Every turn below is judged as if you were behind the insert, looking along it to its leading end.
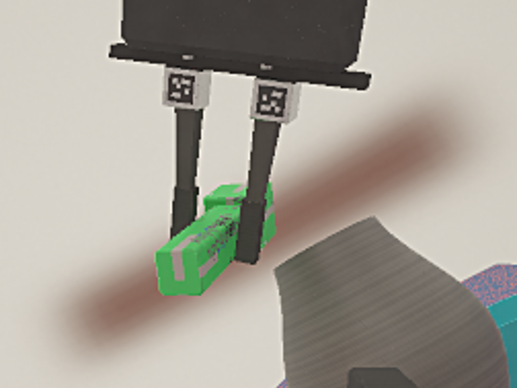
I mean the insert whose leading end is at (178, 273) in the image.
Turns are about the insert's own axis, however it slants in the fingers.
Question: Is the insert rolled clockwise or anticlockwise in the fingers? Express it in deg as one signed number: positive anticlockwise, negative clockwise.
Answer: -13
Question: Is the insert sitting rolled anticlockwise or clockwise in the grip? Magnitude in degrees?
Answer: clockwise, 13 degrees
